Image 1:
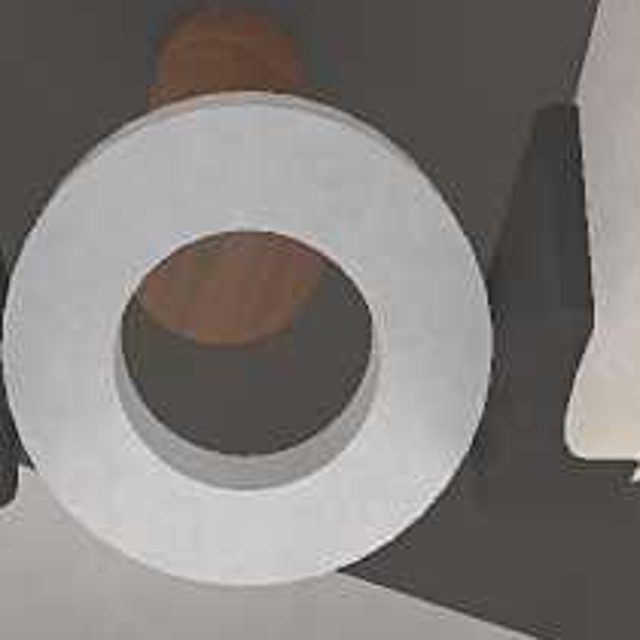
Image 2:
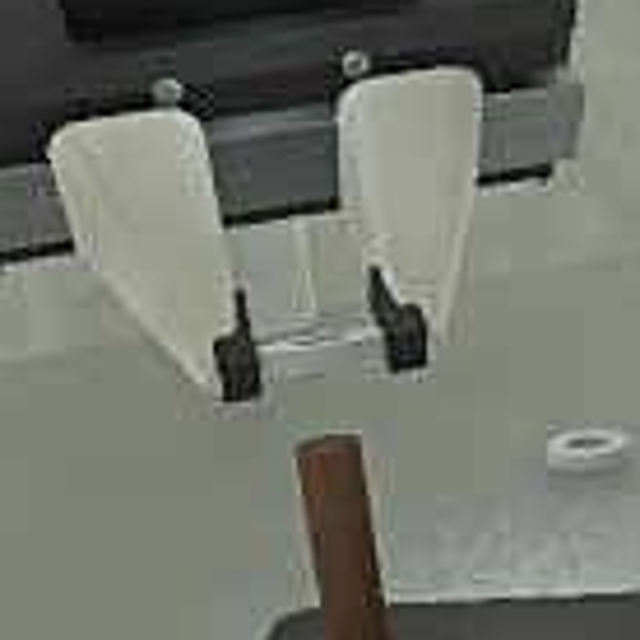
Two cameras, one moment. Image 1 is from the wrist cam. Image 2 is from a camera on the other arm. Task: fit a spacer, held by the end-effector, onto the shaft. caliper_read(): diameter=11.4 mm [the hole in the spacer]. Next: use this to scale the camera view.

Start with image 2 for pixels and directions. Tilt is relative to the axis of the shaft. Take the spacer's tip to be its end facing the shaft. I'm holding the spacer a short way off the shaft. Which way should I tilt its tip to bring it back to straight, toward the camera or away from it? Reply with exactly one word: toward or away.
away
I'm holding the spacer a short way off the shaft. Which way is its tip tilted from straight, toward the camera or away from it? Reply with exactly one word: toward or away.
toward
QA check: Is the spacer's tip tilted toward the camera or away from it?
The tip is tilted 5° toward the camera.
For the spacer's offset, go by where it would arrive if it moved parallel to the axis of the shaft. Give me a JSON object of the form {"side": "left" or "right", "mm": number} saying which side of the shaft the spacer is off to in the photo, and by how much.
{"side": "right", "mm": 1}
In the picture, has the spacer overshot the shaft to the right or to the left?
It has overshot to the right.
